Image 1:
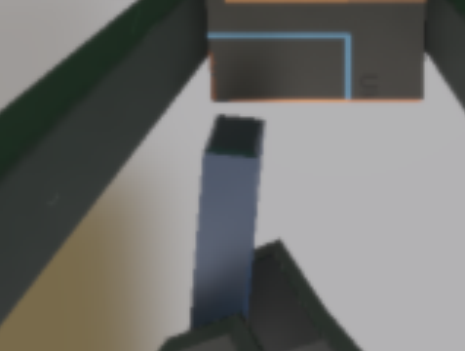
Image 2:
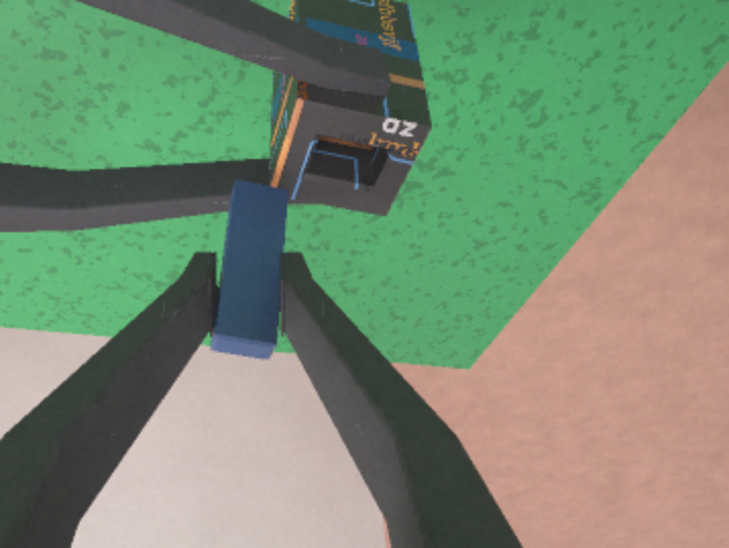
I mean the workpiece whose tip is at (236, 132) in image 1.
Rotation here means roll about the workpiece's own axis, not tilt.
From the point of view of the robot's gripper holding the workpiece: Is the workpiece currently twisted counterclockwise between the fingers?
no
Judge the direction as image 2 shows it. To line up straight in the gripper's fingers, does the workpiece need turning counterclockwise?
yes
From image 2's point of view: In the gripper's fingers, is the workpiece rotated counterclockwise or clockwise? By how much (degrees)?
13 deg clockwise
